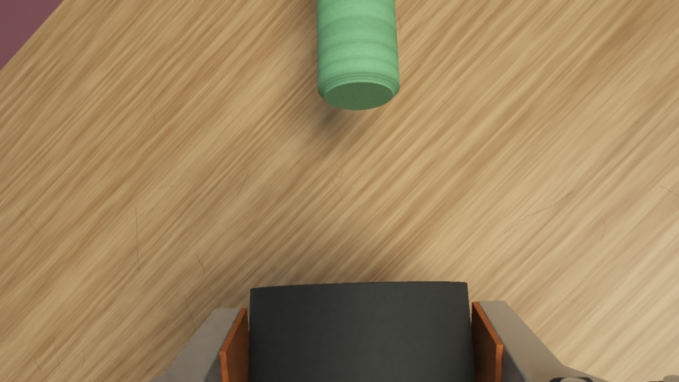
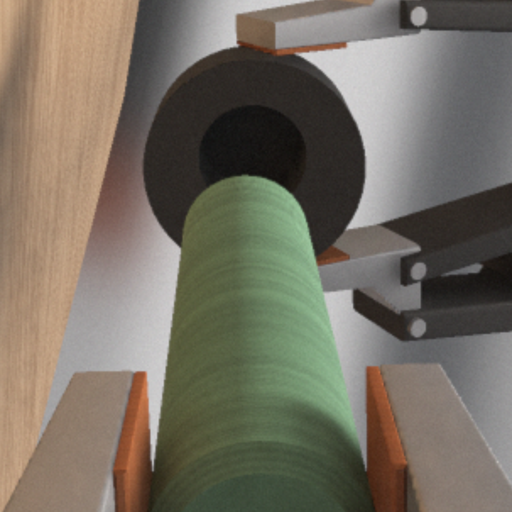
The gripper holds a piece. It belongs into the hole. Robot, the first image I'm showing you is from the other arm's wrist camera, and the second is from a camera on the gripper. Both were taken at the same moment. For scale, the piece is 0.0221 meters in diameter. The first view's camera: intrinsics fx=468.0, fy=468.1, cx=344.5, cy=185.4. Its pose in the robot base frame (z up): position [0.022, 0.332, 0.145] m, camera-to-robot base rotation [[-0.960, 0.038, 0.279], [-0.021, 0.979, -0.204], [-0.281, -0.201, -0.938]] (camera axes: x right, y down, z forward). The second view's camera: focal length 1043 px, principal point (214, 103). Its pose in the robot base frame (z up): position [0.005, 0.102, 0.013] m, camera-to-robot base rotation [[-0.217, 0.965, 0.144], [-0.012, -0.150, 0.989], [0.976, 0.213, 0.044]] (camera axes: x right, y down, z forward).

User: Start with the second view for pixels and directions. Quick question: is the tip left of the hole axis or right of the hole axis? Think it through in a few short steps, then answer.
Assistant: Tip at (245, 232), hole at (252, 158)
Gap along the axis ≈ 49.7 mm
Pushed straight in, it lands at (243, 161)
Its miss has a component of 8.8 px left
Scale that way ≈ 4.43 px/mm
Offset = 8.8 / 4.43 = 2.0 mm
Answer: Left
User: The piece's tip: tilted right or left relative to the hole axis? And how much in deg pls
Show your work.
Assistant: Tip at (245, 232)
50 mm back along its center line: (251, 353)
If it were straight, that would be at (248, 353)
The difference has a component of 3.8 px right
At about 7.57 px/mm, that's 3.8 / 7.57 = 0.5 mm
Its back end leans asin(0.5 / 50) = 1° that way, so its tip points left
Answer: 1° left
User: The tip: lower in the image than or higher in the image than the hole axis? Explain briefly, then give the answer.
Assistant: Tip at (245, 232), hole at (252, 158)
Gap along the axis ≈ 49.7 mm
Pushed straight in, it lands at (243, 161)
Its miss has a component of 3.6 px down in the image
Scale that way ≈ 4.31 px/mm
Offset = 3.6 / 4.31 = 0.8 mm
Answer: Lower
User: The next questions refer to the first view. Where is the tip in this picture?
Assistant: (359, 97)
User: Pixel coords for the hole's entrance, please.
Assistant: (369, 286)
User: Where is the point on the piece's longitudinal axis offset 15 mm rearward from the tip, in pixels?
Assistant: (357, 46)
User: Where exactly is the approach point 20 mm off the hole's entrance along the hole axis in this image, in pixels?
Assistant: (366, 204)
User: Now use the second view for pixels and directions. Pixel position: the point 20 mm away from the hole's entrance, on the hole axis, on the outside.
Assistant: (254, 182)
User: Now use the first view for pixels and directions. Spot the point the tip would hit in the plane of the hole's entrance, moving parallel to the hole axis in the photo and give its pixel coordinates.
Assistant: (366, 286)
